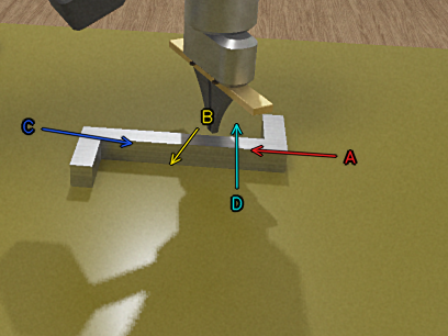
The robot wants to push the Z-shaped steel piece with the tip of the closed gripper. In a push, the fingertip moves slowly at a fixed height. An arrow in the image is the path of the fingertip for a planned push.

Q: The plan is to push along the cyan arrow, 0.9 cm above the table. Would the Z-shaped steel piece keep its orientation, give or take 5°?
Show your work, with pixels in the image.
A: The push goes from (237, 187) to (236, 124).
In the image, it goes mostly up.
The center of mass is at (182, 149).
The push's line passes right of the center of mass.
Pushing up, right of the center of mass, turns it counterclockwise.
Answer: No
